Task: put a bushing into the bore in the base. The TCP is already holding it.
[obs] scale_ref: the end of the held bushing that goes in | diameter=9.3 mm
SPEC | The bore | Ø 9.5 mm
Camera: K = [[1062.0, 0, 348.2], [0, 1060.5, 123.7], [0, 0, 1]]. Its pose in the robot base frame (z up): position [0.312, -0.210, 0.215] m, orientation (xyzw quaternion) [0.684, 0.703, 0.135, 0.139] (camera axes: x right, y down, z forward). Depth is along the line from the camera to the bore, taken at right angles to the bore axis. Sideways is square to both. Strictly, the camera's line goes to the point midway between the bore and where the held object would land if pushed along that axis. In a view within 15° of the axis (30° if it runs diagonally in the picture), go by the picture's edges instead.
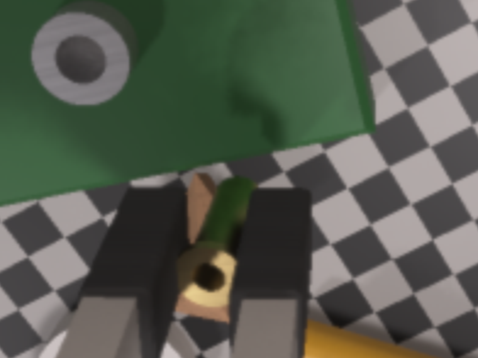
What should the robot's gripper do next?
Swing the bushing's tail end 2 degrees to the right and 8 degrees toward the viewer, pivoting on its tip. Move the bushing 37.4 mm to the left and 11.3 mm toward the viewer. Then push it straight in.
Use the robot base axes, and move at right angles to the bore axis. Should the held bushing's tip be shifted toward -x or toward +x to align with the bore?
-x
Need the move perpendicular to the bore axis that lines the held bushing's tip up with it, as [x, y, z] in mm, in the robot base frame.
[-25.7, -29.4, 0.0]
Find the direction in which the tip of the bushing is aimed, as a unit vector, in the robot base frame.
[-0.11, 0.10, -0.99]
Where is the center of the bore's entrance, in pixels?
(80, 59)
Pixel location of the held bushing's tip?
(239, 196)
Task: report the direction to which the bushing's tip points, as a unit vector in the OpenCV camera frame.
[0.11, -0.48, 0.87]
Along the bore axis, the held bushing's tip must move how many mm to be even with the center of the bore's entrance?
3.3 mm
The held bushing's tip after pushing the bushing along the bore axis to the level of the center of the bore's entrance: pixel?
(241, 188)
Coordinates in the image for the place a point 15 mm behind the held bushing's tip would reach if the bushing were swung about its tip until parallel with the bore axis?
(230, 233)
